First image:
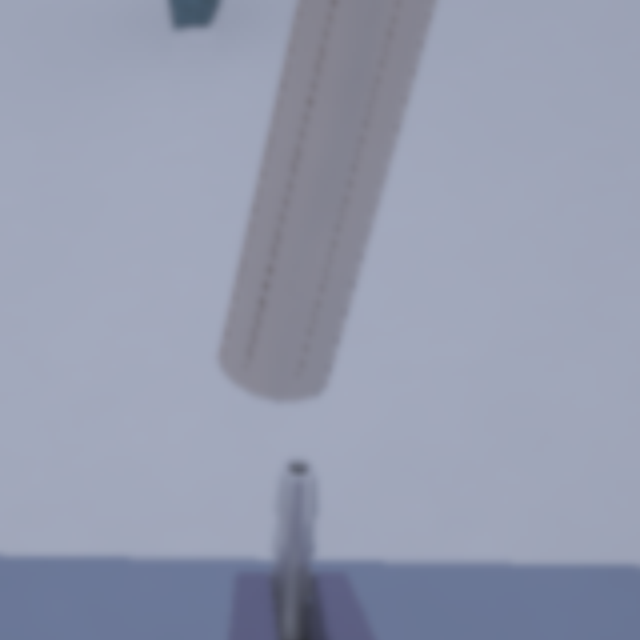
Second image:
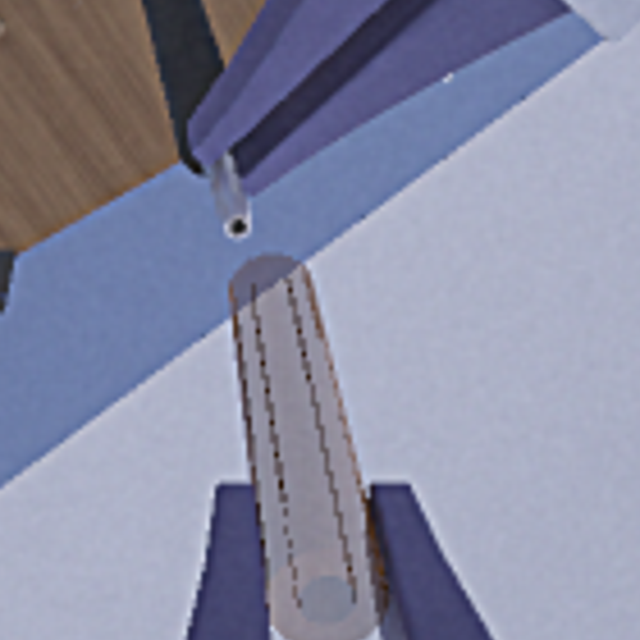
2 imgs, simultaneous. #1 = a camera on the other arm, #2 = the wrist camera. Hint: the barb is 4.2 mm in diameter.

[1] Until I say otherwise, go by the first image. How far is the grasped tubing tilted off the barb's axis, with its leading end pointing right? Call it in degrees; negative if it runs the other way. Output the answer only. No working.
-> -9
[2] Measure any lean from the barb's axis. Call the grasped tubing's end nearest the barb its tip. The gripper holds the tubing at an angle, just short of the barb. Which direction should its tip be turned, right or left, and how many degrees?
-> Right, 9 degrees
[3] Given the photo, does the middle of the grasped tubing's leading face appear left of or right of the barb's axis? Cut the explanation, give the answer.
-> Left
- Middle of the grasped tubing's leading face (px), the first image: (272, 369)
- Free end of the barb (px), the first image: (298, 468)
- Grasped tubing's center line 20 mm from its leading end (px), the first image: (325, 161)
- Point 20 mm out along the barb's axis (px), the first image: (311, 275)
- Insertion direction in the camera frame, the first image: [0.00, 0.88, 0.47]
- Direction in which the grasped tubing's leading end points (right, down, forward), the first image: [-0.16, 0.86, 0.49]
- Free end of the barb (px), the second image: (238, 227)
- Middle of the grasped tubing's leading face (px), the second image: (271, 290)
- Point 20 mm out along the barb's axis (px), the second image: (267, 326)
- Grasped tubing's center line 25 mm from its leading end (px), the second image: (293, 411)
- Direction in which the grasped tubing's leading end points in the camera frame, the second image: [0.02, -0.35, 0.93]
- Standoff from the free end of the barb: 0.0108 m
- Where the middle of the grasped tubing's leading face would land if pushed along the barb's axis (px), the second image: (255, 239)
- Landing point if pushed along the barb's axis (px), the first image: (267, 469)
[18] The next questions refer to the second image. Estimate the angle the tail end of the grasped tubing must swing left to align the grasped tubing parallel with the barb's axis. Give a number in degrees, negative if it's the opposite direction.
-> -3
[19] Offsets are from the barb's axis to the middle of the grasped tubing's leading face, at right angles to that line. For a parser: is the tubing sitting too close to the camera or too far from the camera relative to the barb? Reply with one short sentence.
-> It is too far from the camera.
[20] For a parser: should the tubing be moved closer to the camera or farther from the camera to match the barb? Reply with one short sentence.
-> It should be moved closer to the camera.
